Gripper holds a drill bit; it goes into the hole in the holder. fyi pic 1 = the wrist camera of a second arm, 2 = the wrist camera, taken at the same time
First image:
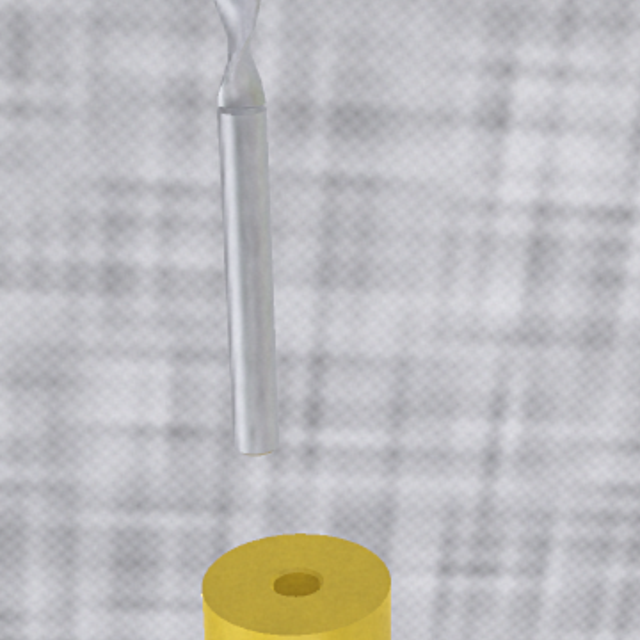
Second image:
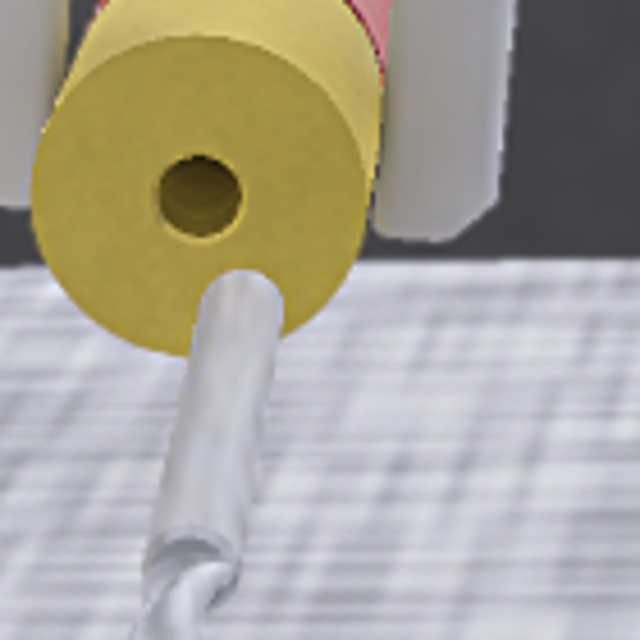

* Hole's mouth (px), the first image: (296, 582)
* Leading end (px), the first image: (256, 448)
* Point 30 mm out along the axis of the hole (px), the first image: (286, 224)
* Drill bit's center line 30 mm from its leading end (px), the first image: (239, 60)
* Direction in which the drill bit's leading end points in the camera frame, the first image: [0.00, 0.93, 0.38]
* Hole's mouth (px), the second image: (198, 198)
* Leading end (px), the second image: (242, 307)
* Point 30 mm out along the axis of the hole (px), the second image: (129, 430)
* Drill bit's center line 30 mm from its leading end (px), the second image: (182, 610)
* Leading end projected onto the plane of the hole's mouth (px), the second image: (262, 226)
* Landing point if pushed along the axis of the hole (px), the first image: (261, 574)
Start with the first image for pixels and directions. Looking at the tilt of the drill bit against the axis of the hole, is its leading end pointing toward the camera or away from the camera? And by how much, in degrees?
Toward, 2°
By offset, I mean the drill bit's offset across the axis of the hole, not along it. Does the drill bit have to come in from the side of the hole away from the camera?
Yes
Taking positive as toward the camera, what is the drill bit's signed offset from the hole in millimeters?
-1 mm
